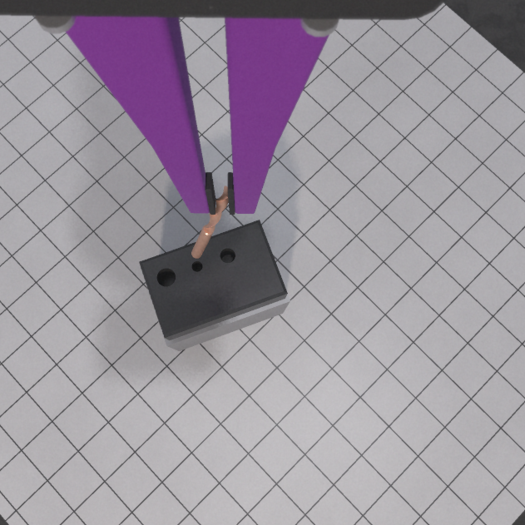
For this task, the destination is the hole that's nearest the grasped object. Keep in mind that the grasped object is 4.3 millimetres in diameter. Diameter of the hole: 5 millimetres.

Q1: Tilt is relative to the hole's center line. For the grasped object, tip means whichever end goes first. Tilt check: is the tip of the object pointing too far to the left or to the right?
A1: left
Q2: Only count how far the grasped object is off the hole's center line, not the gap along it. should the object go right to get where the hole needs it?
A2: no
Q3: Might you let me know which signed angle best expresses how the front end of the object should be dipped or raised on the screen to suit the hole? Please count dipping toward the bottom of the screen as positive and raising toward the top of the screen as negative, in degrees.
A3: -10°
